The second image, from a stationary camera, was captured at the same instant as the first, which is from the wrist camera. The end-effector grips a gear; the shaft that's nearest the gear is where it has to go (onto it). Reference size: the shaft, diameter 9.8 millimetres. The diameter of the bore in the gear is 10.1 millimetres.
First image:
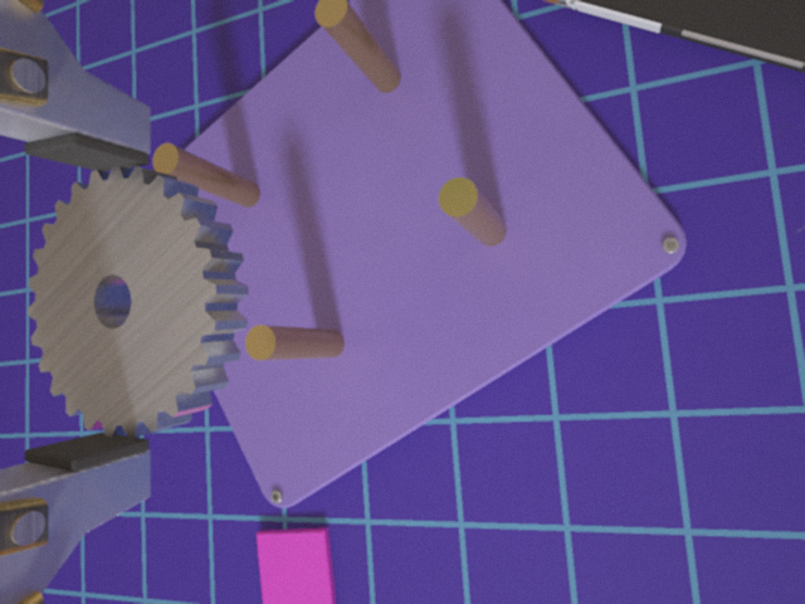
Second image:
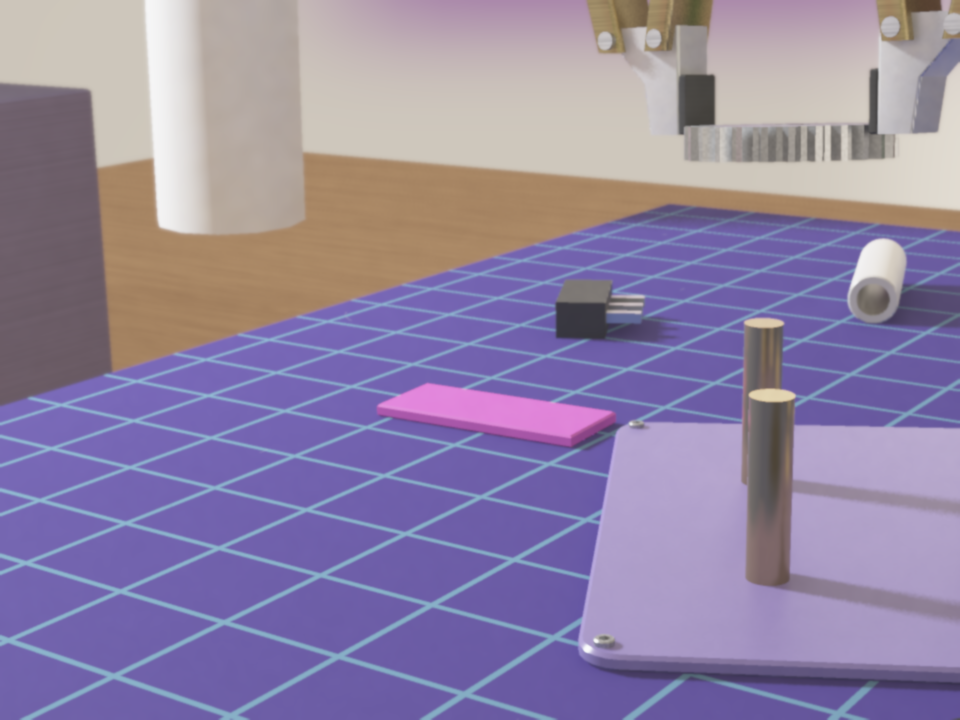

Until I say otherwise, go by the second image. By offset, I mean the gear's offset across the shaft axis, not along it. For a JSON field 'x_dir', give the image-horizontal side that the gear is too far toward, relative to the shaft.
right

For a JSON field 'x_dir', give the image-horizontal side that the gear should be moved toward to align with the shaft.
left

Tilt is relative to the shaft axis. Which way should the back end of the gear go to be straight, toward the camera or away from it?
Toward the camera, by 6°.

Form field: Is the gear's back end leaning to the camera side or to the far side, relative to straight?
The back end leans 6° to the far side.

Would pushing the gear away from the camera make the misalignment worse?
No

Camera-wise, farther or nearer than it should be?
Nearer
